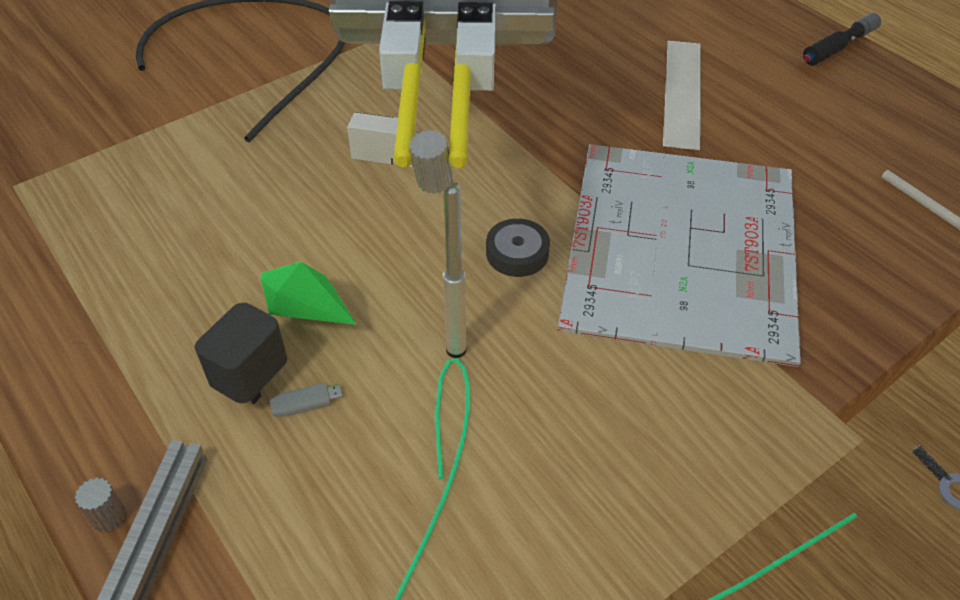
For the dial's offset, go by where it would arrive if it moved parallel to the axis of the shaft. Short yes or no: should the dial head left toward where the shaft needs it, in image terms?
No

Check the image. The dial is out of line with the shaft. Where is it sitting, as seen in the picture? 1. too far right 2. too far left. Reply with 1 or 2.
2

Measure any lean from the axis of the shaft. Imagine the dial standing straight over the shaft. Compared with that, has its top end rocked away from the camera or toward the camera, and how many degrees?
Toward the camera, 8 degrees.

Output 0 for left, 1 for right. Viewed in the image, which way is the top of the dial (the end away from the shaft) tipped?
0

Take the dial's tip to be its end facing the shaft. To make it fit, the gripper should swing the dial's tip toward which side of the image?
Left
